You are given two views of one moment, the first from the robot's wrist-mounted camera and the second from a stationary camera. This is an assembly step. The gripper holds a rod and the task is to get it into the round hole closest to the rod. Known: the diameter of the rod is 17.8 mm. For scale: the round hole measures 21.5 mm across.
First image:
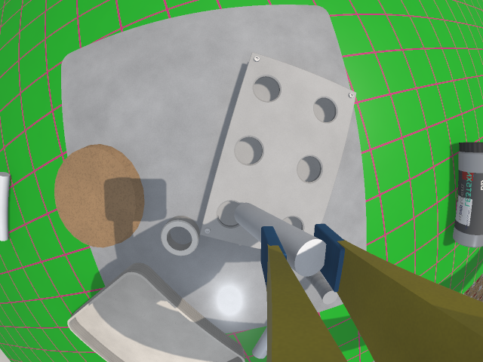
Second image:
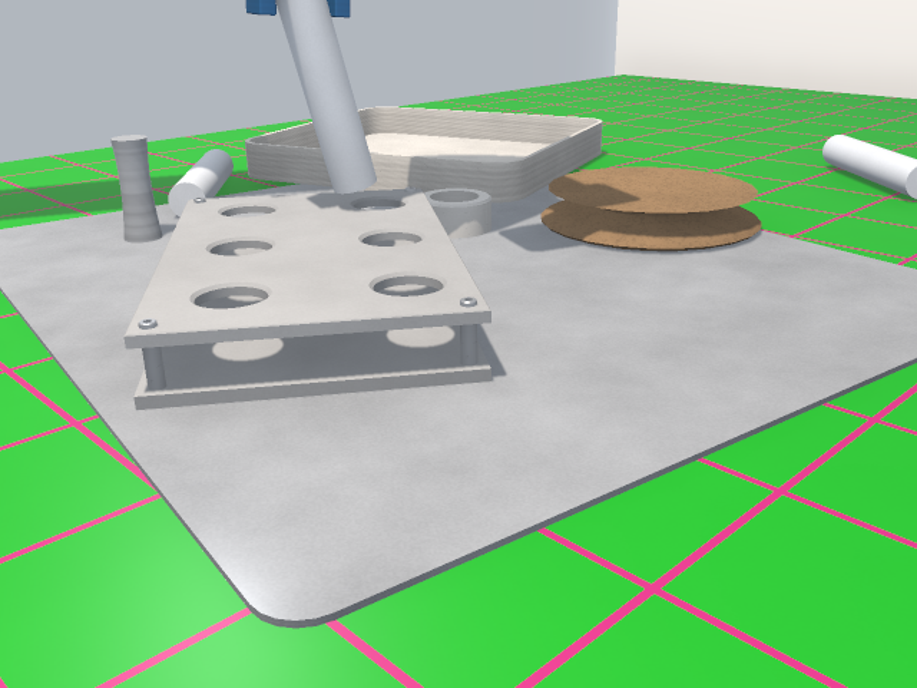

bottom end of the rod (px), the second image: (355,184)
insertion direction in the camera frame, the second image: [0.01, 0.92, 0.38]
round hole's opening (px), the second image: (379,202)
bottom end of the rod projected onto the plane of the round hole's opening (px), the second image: (356,207)
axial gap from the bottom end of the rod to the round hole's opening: 9 mm
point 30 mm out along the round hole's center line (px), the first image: (232,226)
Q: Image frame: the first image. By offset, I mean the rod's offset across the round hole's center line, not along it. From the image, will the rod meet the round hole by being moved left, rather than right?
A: Yes
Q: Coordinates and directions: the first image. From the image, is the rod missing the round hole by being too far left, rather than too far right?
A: No
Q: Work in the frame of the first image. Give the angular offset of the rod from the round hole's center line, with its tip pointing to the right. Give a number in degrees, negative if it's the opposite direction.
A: -14
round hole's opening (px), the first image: (230,214)
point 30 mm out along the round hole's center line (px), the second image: (376,128)
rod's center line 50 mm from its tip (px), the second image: (318,59)
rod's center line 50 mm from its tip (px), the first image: (274,233)
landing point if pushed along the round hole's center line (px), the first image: (244,211)
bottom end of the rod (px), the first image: (245,214)
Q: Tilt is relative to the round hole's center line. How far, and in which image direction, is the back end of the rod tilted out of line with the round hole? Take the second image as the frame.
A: 13° to the left
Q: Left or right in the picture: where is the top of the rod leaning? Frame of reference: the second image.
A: Left
